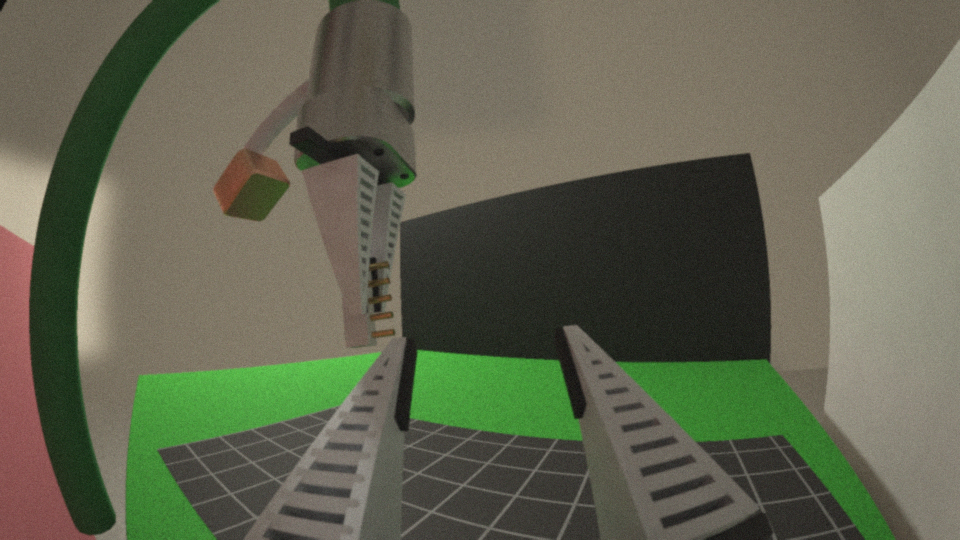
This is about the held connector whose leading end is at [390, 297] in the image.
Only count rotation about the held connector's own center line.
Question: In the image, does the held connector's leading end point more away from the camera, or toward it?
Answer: toward

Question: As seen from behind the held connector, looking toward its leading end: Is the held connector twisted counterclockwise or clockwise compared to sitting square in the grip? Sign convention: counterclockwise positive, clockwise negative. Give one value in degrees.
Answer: 10
